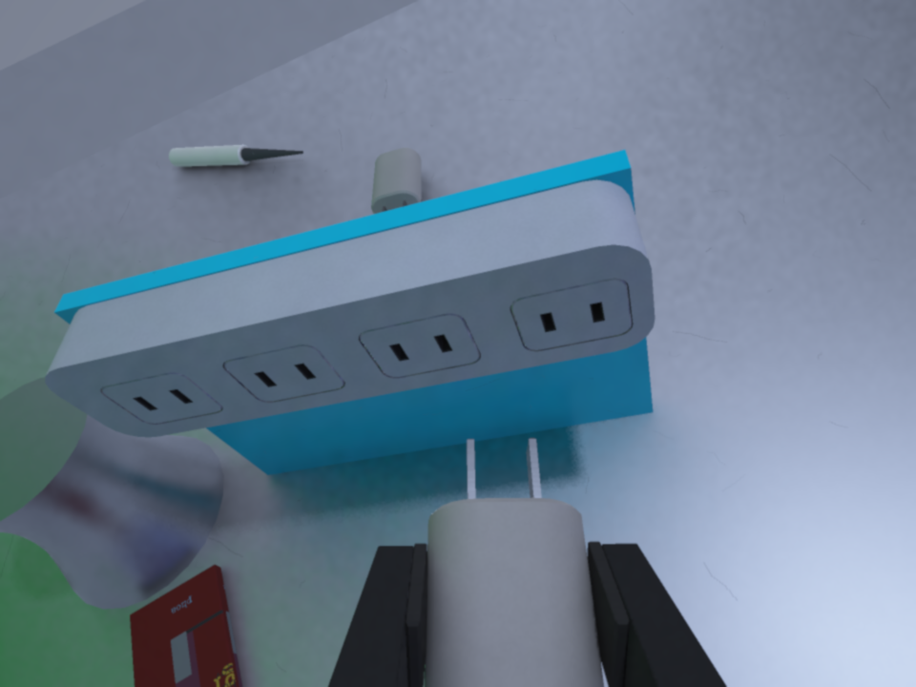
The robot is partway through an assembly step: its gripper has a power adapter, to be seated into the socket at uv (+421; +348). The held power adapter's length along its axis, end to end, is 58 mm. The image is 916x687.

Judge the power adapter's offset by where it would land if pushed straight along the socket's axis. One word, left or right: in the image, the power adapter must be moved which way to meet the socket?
left

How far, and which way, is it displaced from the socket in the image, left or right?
18.3 mm right

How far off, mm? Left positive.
-18.3 mm

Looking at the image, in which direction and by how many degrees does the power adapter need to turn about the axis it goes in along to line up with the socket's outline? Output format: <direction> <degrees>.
counterclockwise 16.3

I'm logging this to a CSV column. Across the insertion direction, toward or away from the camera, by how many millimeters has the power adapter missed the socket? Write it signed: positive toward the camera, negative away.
17.9
